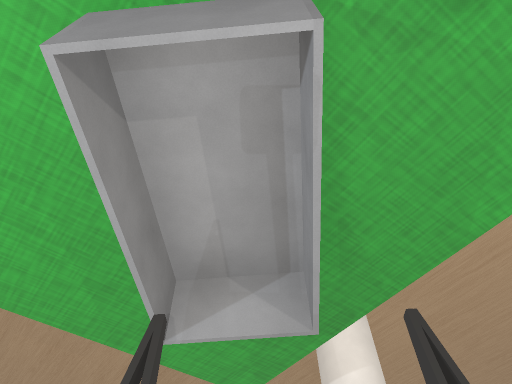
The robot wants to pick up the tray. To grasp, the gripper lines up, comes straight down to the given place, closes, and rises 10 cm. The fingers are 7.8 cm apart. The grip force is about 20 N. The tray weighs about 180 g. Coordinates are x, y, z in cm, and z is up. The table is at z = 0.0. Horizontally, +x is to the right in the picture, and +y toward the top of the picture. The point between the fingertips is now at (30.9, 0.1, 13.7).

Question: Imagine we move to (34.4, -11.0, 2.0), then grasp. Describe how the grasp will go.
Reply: It's held firmly, and lifts cleanly.

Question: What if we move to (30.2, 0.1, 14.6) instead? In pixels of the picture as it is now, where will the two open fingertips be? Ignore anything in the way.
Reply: (138, 343) and (391, 337)
